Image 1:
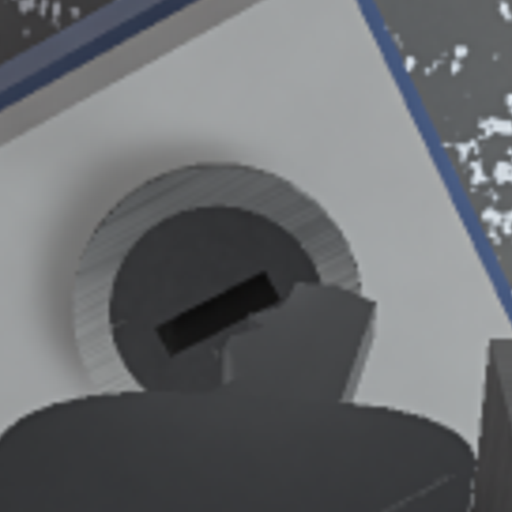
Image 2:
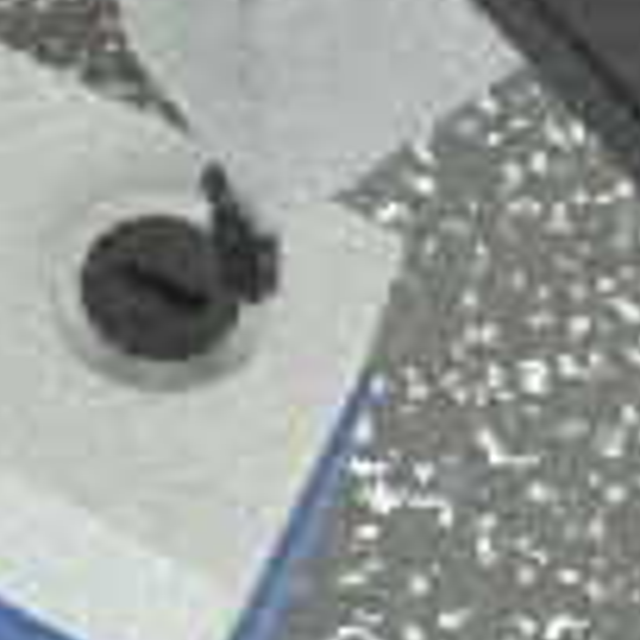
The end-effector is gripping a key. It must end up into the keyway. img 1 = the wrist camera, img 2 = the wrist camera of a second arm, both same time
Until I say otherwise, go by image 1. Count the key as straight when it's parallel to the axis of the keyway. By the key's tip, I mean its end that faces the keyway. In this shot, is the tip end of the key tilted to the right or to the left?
It's tilted to the right.
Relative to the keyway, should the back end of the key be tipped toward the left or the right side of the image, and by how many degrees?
Toward the right side, 9 degrees
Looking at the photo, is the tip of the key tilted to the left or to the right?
To the right.
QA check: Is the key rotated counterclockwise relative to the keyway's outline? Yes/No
No
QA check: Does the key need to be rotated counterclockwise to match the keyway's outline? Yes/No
Yes
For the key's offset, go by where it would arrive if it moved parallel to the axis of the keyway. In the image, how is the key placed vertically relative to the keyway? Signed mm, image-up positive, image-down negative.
+2.8 mm
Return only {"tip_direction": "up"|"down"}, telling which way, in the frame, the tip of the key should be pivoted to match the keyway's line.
{"tip_direction": "down"}
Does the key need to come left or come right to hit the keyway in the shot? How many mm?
Left, 5.9 mm
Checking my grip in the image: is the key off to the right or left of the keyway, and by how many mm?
Right, 5.9 mm
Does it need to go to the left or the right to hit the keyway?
left
